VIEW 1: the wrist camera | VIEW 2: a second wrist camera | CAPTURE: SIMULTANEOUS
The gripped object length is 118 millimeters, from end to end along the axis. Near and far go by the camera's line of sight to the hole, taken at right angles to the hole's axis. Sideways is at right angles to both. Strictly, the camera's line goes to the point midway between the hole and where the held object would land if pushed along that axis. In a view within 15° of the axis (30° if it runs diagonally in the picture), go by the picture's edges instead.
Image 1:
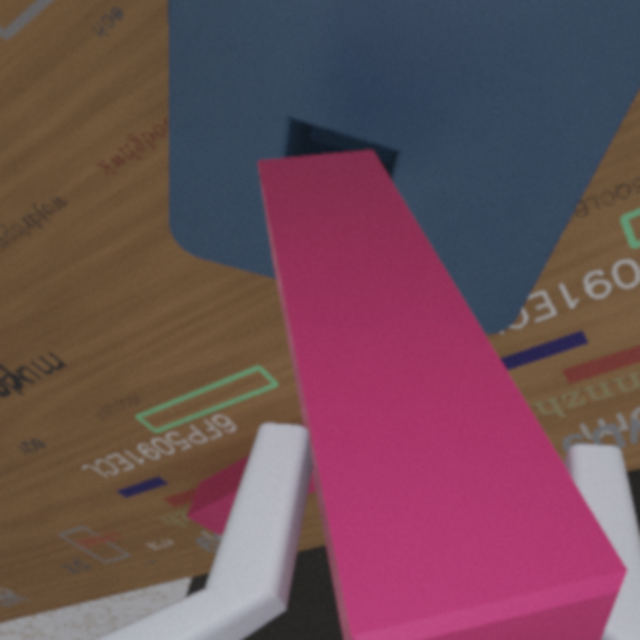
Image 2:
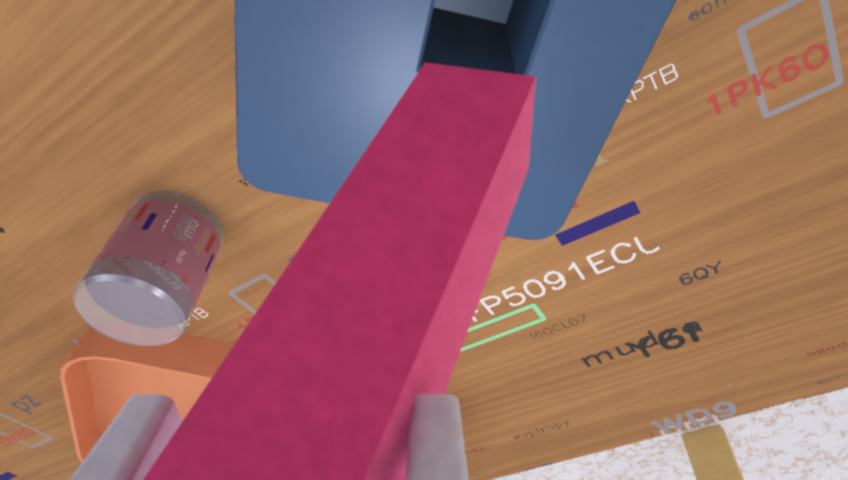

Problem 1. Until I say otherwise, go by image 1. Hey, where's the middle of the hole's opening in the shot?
x=334, y=186

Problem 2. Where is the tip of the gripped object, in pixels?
x=320, y=208

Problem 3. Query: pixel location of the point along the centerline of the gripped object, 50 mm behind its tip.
x=360, y=319

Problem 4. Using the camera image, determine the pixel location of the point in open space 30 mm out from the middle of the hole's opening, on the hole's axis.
x=314, y=244

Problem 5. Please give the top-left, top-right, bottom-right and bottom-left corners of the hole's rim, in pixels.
x=289, y=120, x=397, y=153, x=372, y=243, x=276, y=215

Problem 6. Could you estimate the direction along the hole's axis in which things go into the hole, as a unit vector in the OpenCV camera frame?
[0.08, -0.72, 0.69]

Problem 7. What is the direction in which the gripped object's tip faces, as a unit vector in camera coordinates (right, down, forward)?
[-0.25, -0.62, 0.74]

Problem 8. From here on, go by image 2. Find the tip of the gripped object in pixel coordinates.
x=480, y=114

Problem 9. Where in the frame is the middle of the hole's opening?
x=484, y=30

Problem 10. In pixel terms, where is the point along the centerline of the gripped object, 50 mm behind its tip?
x=405, y=264

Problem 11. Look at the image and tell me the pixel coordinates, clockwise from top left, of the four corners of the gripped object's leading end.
x=431, y=65, x=531, y=77, x=525, y=160, x=437, y=145

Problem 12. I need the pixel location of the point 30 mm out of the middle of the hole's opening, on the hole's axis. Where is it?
x=490, y=79

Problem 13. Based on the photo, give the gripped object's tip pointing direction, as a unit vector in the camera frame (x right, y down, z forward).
[0.35, -0.71, 0.61]

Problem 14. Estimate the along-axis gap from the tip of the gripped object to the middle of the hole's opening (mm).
28.7 mm

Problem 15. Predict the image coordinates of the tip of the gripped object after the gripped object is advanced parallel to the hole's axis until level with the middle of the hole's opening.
x=476, y=64

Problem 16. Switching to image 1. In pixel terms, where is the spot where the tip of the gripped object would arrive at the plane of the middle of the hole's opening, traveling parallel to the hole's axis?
x=339, y=153

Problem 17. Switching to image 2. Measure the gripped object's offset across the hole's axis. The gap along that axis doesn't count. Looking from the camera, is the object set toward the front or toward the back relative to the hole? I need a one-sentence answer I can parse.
It is set toward the back.

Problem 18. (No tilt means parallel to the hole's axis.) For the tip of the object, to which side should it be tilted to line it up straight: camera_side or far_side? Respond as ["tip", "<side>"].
["tip", "far_side"]

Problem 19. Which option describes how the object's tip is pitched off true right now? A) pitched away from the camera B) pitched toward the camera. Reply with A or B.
B

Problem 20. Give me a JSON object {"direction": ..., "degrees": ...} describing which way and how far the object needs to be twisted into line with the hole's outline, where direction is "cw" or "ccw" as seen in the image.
{"direction": "cw", "degrees": 15}

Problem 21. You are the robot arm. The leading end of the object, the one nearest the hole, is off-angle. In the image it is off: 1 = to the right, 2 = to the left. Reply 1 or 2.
1

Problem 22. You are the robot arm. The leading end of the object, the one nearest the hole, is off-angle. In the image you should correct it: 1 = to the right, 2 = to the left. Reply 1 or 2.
2

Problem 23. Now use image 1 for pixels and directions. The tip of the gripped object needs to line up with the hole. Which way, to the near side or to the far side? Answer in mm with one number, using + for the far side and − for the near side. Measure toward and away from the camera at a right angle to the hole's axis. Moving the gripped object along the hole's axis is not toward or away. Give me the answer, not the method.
9.8

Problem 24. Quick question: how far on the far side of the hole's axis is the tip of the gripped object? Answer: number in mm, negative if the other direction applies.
-9.8
